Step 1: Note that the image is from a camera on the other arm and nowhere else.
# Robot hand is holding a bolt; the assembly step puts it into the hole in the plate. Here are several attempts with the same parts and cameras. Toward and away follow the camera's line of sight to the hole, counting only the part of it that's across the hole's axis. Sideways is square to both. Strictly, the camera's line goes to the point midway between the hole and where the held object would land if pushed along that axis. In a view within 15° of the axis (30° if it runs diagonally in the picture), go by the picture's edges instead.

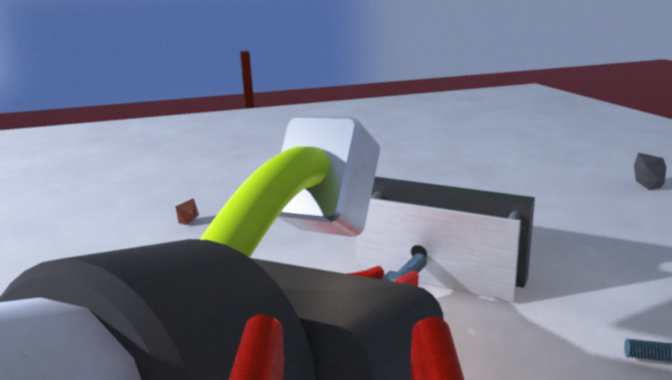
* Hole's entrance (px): (418, 252)
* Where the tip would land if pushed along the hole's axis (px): (422, 257)

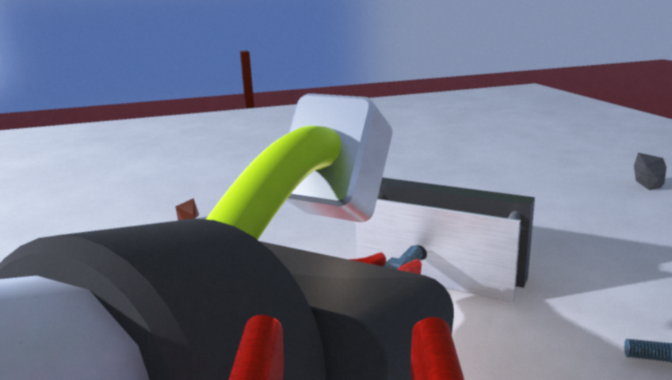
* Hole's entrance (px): (418, 252)
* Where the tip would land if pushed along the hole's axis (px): (419, 247)

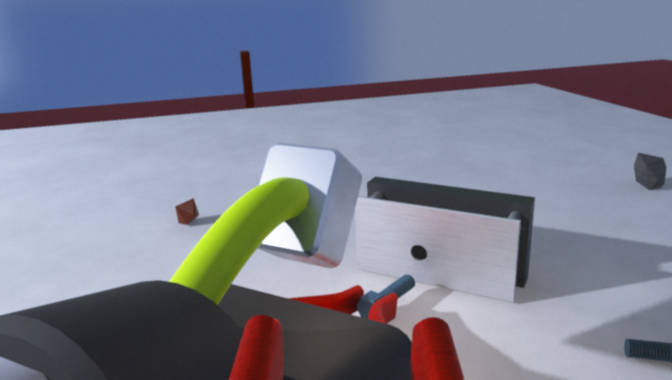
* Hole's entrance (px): (418, 252)
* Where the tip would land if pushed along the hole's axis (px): (417, 270)

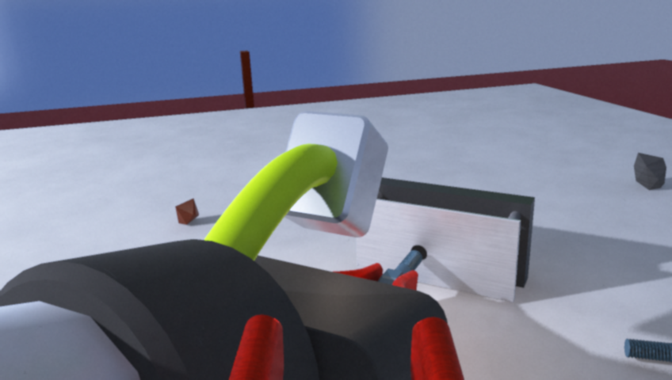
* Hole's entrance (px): (418, 252)
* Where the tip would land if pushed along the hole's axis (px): (418, 252)

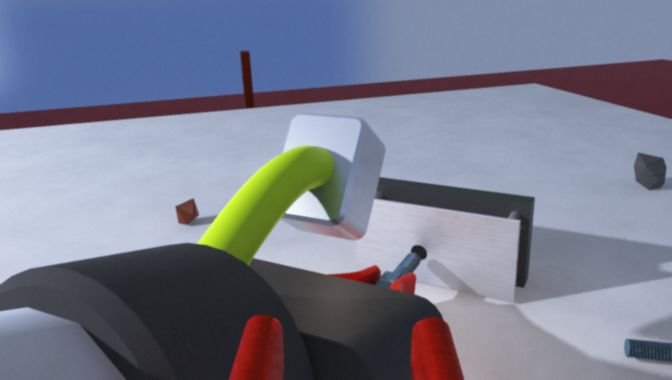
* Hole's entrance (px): (418, 252)
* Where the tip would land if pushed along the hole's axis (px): (418, 252)

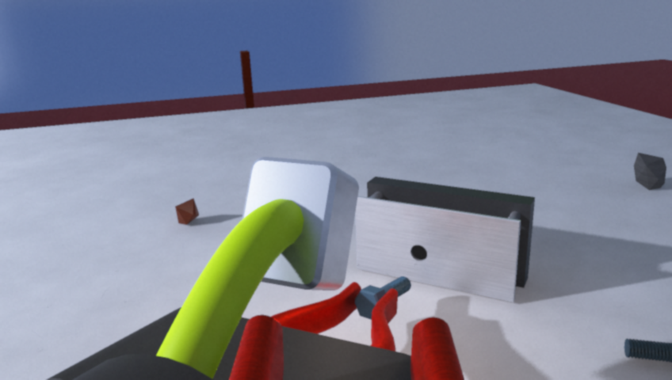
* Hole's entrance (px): (418, 252)
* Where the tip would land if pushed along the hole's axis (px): (421, 262)

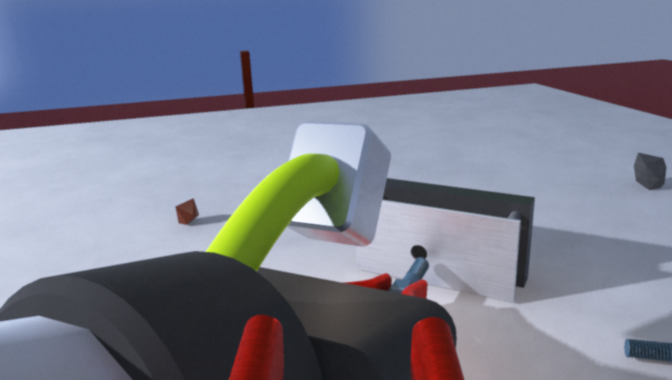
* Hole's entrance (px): (418, 252)
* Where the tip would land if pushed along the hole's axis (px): (426, 258)

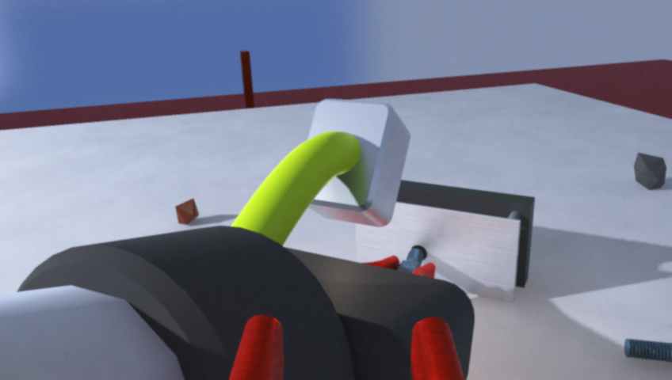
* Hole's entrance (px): (418, 252)
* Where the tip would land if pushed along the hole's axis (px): (418, 252)
